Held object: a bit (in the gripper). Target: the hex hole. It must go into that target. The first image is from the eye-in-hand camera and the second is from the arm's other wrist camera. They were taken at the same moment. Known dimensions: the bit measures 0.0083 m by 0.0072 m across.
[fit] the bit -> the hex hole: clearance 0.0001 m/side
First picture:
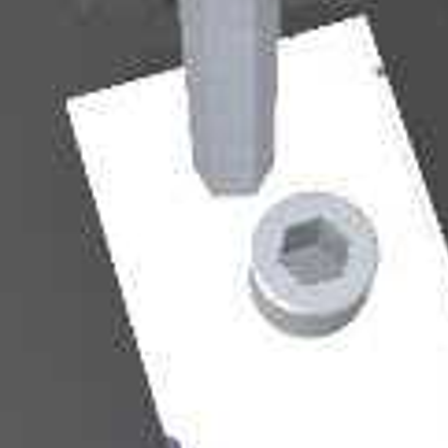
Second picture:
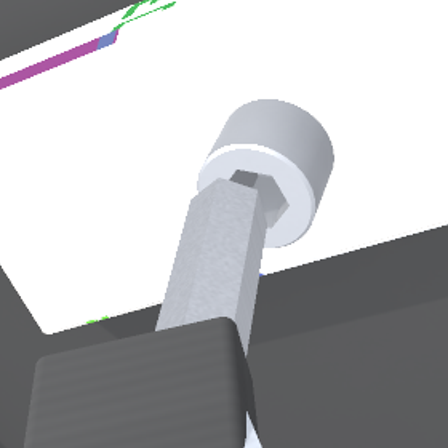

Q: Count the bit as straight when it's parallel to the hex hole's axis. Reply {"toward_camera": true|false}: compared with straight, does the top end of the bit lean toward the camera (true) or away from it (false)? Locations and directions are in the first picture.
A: {"toward_camera": false}

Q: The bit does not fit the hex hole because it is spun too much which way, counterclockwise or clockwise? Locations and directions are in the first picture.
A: clockwise

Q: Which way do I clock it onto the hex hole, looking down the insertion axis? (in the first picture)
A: Counterclockwise

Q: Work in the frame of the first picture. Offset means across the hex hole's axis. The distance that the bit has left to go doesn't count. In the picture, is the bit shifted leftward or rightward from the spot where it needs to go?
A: It's shifted leftward.

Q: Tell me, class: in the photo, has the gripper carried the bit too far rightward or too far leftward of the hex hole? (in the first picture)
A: It has carried it too far leftward.

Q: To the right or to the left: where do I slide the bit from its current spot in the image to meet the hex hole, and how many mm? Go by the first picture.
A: To the right, 9.4 mm

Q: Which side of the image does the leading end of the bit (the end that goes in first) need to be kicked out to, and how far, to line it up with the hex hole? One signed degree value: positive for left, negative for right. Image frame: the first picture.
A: 2°

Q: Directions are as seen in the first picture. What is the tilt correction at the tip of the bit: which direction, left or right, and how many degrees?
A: Left, 2°

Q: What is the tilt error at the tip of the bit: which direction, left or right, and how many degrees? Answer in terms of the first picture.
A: Right, 2°

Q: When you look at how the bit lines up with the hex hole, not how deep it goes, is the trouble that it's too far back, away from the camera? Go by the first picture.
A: Yes

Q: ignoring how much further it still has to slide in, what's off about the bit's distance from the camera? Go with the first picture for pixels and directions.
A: it's too far

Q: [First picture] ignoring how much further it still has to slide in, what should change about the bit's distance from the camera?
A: make it closer
